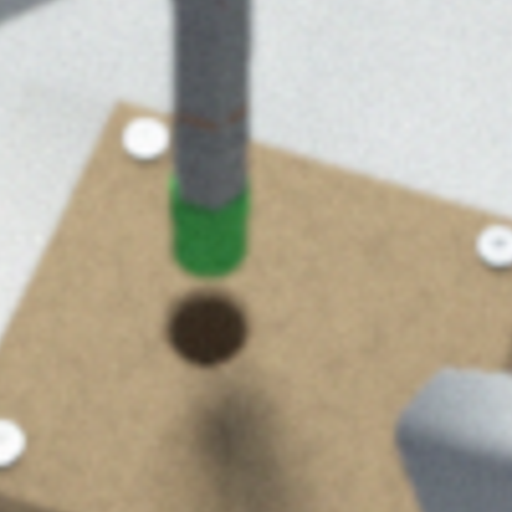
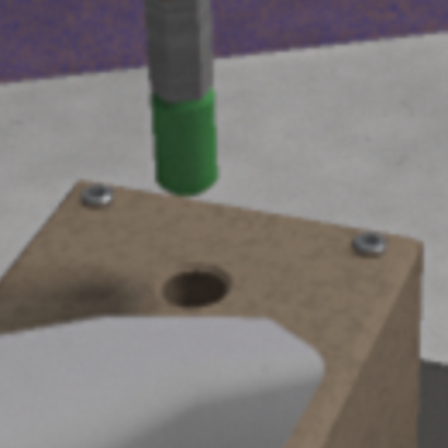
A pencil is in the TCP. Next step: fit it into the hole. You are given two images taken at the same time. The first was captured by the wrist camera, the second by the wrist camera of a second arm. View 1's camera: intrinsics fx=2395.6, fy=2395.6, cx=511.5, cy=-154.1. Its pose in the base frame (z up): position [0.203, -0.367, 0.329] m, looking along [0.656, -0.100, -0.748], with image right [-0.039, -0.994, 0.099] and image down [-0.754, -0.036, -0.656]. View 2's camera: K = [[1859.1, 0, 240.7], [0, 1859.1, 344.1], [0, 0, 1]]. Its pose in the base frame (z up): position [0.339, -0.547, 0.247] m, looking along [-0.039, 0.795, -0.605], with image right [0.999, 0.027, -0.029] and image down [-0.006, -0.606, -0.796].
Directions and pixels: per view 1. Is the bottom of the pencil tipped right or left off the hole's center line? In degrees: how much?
0°
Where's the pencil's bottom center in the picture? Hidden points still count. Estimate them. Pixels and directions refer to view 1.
(209, 252)
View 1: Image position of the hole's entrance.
(208, 327)
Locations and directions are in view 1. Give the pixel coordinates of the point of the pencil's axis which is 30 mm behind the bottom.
(211, 67)
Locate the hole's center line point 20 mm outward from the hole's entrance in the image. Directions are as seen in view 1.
(209, 219)
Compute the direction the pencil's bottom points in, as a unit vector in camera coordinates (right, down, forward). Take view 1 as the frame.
[-0.10, 0.66, 0.75]
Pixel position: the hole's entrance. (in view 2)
(193, 284)
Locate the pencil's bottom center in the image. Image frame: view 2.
(187, 184)
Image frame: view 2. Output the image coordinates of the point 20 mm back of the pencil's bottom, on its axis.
(178, 31)
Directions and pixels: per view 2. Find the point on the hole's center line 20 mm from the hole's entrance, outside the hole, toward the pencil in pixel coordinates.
(185, 143)
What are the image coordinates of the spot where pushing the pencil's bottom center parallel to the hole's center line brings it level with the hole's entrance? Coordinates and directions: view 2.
(192, 285)
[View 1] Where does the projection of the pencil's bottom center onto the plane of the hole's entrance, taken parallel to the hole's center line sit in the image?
(209, 328)
